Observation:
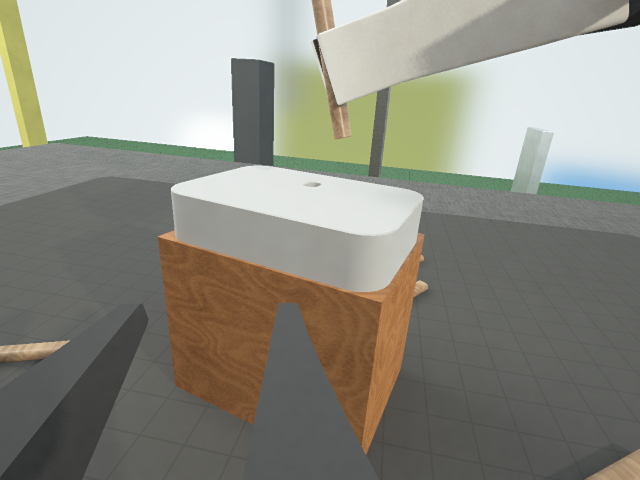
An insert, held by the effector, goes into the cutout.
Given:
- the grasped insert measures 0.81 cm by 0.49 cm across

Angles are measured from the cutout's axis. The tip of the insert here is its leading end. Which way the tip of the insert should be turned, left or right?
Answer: It should be turned to the left.
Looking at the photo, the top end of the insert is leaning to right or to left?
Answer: left
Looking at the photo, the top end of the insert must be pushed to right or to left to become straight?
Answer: right
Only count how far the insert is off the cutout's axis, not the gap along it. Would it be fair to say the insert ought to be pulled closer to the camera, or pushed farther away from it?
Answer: pushed
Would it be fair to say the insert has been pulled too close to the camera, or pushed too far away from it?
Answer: pulled
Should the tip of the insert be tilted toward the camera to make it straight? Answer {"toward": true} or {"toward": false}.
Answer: {"toward": false}
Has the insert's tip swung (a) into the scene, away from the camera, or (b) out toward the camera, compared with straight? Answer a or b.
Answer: b
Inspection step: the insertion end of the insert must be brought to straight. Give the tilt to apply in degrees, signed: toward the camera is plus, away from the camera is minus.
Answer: -7°
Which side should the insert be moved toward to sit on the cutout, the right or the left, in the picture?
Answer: left
